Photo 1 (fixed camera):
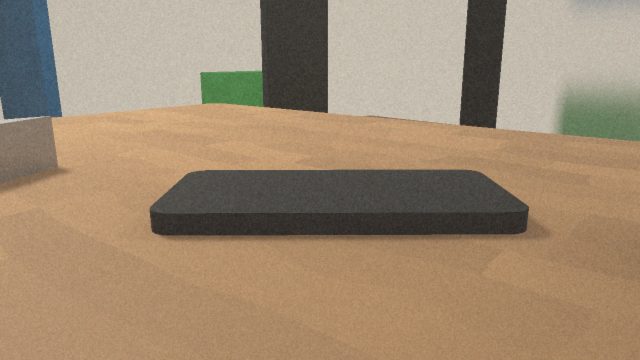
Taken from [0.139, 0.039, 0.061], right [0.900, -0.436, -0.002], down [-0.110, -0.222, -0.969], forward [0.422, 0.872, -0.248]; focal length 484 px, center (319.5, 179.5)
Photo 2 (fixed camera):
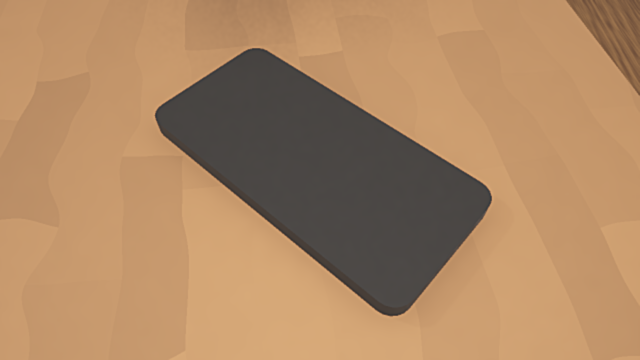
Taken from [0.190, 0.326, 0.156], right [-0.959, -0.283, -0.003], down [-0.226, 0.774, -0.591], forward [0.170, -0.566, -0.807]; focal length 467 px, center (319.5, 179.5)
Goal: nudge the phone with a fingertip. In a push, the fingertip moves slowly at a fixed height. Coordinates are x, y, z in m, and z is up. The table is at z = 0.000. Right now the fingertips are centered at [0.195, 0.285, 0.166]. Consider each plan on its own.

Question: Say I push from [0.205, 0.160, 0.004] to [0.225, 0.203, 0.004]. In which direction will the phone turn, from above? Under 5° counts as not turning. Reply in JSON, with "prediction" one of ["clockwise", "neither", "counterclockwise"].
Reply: {"prediction": "neither"}

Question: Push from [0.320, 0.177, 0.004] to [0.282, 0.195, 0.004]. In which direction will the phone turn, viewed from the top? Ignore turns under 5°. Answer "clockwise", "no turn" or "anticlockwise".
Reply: no turn
